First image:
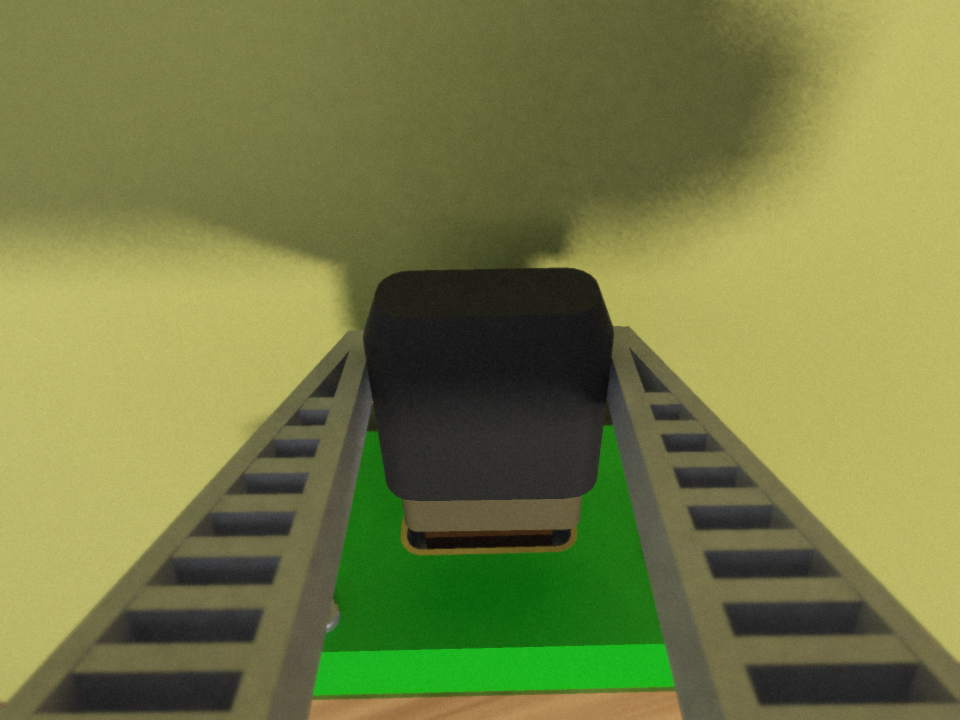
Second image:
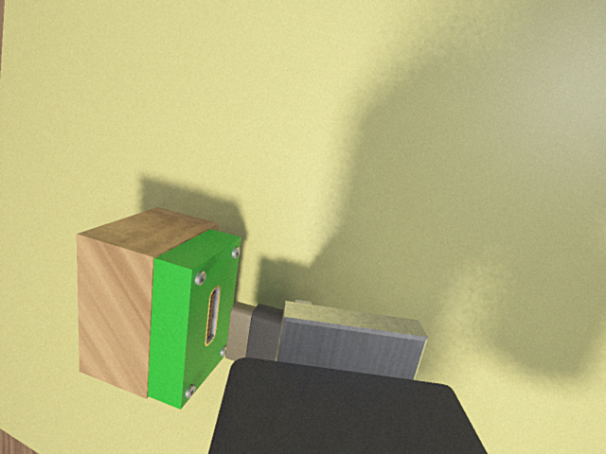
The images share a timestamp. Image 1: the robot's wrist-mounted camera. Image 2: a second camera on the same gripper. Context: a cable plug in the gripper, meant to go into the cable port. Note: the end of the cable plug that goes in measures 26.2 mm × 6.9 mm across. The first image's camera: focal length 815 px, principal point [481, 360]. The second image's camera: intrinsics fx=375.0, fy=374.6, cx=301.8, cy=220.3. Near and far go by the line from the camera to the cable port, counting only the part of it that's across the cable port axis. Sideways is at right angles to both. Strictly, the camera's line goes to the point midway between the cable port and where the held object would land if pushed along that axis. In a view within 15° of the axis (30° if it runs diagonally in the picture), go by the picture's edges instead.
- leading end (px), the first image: [492, 512]
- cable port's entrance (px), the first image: [488, 527]
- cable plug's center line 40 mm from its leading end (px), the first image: [487, 307]
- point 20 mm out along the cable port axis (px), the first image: [487, 454]
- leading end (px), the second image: [231, 330]
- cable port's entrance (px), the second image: [212, 316]
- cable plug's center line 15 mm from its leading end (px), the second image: [264, 339]
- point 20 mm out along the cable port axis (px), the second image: [254, 329]
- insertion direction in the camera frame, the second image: [-0.94, -0.24, 0.23]
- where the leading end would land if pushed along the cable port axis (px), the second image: [207, 322]
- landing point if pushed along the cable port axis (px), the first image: [492, 551]
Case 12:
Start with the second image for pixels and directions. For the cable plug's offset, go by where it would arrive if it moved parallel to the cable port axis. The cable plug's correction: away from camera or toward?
Away from the camera.
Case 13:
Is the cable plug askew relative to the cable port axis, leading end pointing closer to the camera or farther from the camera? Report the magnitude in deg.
closer, 3°
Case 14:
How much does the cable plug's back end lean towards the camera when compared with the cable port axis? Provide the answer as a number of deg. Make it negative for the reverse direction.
-3
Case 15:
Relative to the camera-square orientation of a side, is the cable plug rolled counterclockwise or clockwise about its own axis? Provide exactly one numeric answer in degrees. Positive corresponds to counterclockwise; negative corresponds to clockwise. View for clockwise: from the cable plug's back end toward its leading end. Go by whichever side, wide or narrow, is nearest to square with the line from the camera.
36
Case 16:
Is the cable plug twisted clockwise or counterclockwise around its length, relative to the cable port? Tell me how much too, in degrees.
clockwise, 1°
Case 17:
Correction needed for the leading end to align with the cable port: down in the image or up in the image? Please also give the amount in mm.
up, 3 mm
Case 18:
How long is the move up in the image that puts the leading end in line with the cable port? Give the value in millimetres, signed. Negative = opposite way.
3
